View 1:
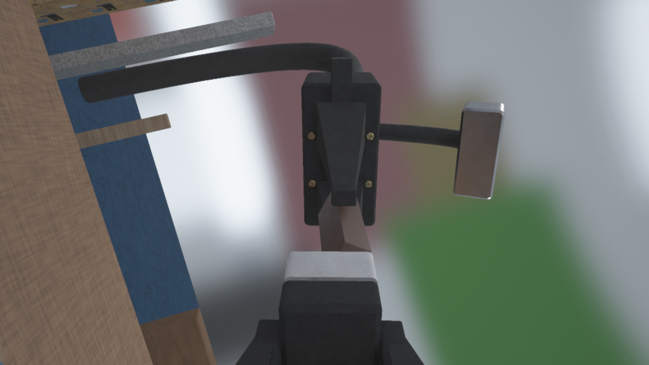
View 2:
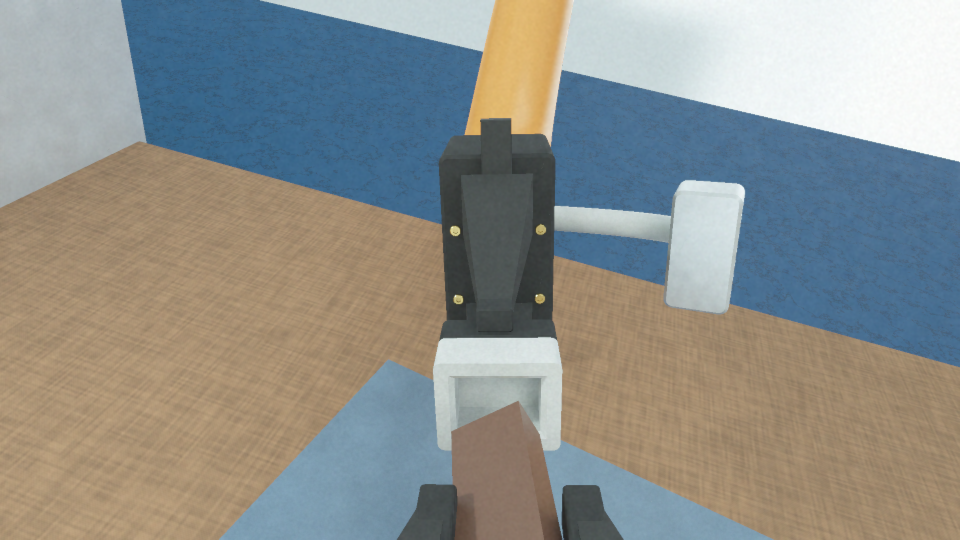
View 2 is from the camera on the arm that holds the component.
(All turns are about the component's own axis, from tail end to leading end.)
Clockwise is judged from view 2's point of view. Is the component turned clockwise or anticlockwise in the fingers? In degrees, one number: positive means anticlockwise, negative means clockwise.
26
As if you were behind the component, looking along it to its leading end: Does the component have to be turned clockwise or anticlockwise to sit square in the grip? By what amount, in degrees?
26° clockwise
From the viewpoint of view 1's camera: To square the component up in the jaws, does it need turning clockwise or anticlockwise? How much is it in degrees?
26° anticlockwise
